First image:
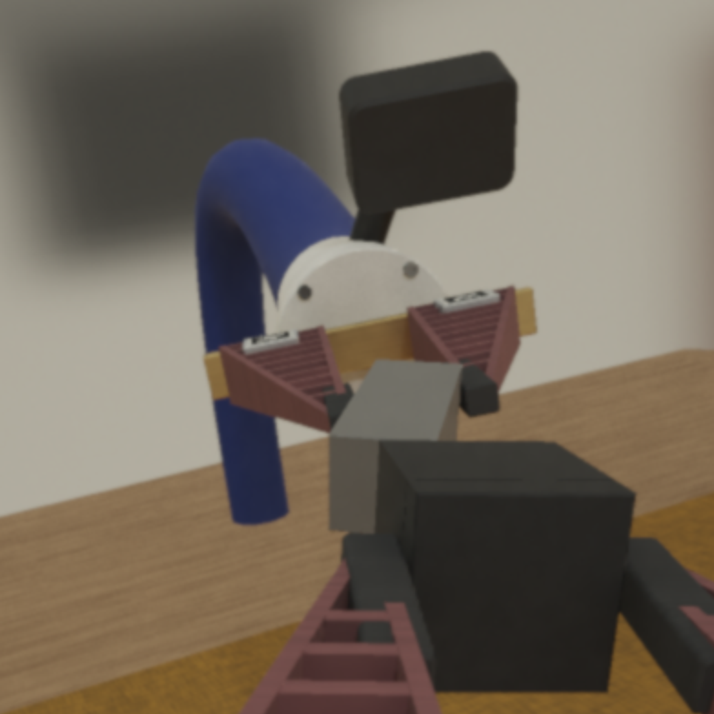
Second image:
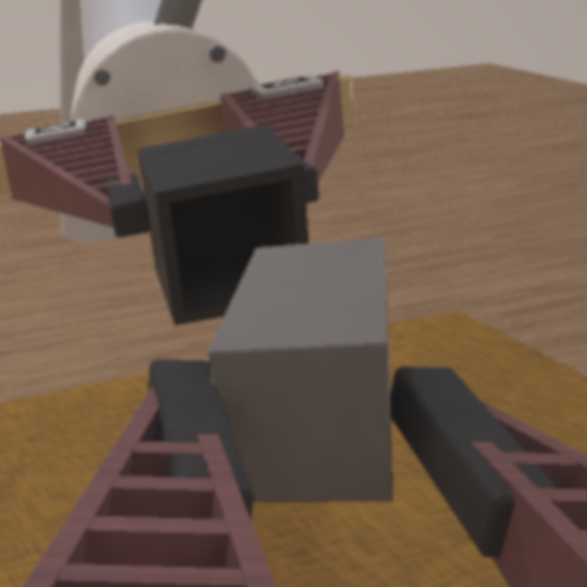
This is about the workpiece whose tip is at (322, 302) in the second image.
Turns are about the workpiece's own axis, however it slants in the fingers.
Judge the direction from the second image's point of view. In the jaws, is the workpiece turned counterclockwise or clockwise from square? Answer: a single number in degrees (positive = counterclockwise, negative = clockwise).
11

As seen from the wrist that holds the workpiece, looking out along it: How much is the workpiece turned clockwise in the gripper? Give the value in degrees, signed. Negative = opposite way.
-11
